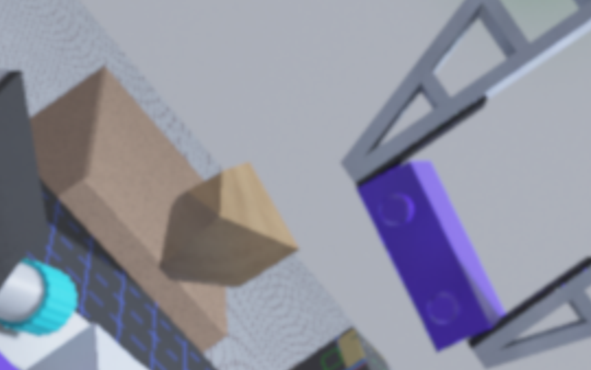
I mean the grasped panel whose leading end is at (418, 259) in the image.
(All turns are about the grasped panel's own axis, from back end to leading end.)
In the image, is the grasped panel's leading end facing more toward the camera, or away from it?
Toward
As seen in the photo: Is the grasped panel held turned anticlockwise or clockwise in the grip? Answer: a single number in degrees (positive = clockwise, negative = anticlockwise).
+9
